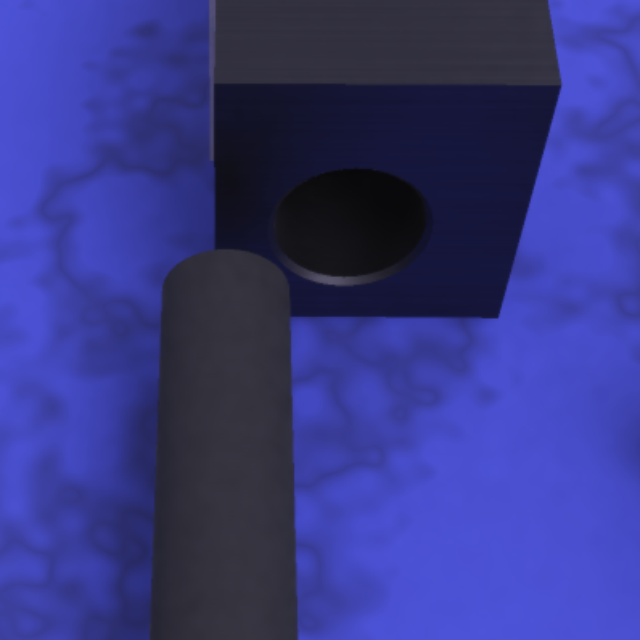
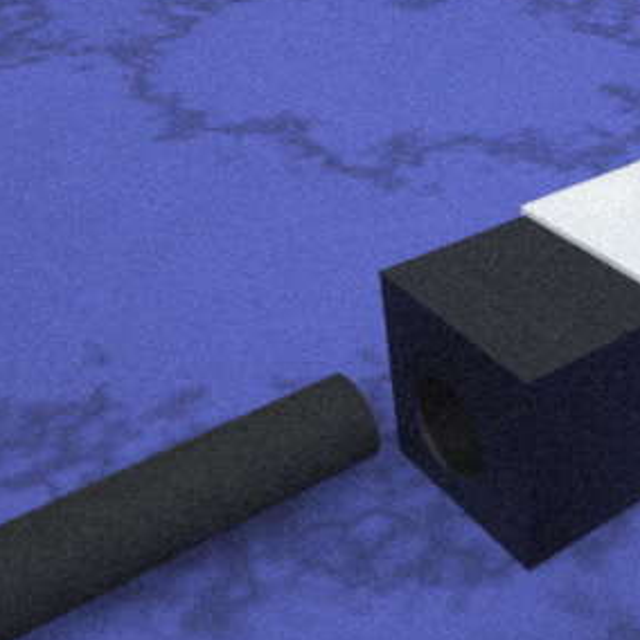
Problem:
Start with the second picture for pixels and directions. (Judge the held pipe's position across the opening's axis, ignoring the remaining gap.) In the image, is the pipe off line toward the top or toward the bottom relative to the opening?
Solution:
Toward the top
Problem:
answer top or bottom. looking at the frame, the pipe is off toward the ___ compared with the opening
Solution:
top
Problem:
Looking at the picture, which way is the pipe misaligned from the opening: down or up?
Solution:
Up
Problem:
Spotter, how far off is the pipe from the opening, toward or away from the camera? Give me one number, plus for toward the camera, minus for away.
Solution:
-13.0 mm
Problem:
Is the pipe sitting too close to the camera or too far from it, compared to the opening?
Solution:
Too far
